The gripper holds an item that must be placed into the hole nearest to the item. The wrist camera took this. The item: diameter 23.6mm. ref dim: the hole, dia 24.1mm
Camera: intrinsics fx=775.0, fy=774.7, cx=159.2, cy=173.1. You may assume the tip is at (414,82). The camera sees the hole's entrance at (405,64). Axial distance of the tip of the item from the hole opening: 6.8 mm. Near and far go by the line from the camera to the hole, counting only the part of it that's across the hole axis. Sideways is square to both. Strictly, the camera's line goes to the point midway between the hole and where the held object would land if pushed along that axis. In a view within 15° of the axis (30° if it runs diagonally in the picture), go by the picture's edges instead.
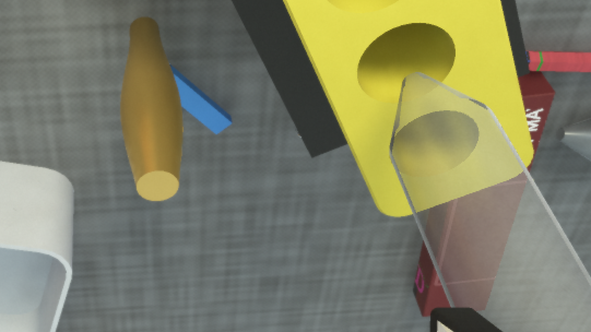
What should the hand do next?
It's lined up and straight, so push it straight in.

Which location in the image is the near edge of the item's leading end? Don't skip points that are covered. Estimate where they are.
(410,73)

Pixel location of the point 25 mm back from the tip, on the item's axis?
(448,151)

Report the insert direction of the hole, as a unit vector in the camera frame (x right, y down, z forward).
[-0.06, -0.69, 0.72]

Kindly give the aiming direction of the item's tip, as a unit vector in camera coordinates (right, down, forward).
[-0.06, -0.69, 0.72]

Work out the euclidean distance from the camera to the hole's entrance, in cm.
20.2 cm

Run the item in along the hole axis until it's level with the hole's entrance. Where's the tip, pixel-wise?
(405,65)

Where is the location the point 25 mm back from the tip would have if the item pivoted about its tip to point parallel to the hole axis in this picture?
(448,152)
